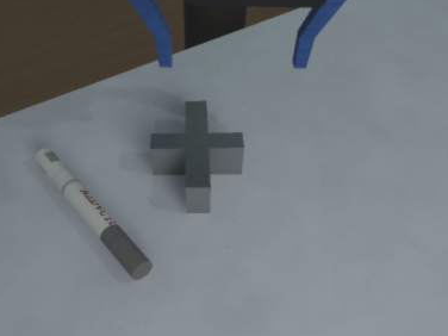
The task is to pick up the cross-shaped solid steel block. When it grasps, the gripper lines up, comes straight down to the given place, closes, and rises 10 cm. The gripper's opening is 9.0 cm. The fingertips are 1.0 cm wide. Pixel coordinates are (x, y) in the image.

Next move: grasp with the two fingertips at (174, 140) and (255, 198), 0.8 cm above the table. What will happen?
It's held firmly, and lifts cleanly.
